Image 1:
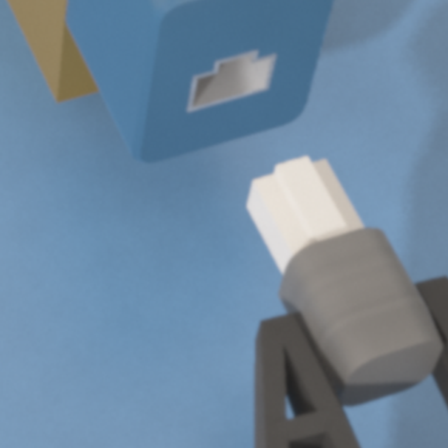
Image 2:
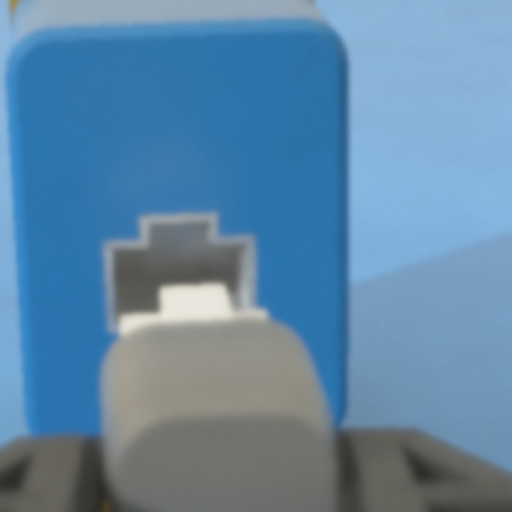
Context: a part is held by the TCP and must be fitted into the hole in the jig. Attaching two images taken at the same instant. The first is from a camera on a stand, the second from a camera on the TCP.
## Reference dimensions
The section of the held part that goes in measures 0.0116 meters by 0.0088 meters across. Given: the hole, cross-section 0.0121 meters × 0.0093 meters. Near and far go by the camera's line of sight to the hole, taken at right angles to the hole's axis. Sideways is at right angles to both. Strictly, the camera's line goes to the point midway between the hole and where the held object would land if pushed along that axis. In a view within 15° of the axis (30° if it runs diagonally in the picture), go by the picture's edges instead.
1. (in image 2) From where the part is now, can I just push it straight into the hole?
Yes. It's lined up and straight, so guide it straight in.
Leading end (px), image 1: [285, 181]
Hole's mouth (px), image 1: [231, 83]
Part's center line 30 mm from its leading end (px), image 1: [376, 347]
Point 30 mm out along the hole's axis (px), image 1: [315, 237]
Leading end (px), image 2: [194, 350]
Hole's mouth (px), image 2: [180, 284]
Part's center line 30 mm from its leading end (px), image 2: [222, 486]
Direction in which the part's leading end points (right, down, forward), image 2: [-0.05, -0.36, 0.93]
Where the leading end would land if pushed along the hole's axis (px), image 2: [181, 284]
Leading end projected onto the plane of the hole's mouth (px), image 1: [231, 83]
